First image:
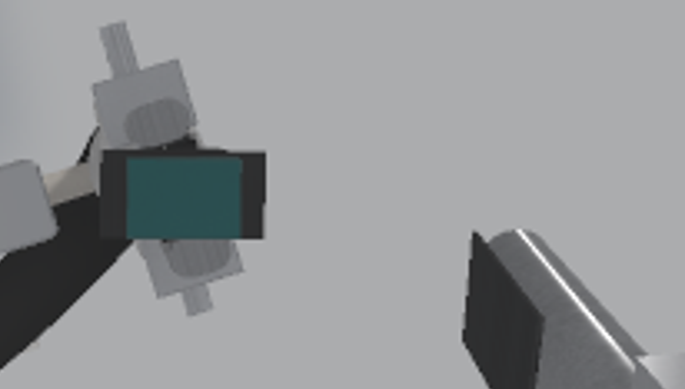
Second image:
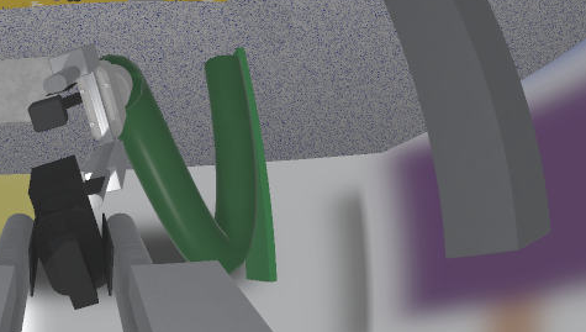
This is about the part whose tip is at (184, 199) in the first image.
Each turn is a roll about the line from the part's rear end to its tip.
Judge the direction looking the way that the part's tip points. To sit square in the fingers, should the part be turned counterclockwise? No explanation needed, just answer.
No
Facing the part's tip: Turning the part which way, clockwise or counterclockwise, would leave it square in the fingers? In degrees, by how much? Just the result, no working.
17.8° counterclockwise
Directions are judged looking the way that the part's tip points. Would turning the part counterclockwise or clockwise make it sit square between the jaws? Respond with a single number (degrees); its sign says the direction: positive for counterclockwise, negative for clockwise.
-17.8
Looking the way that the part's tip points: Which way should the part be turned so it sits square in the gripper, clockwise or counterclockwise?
Clockwise
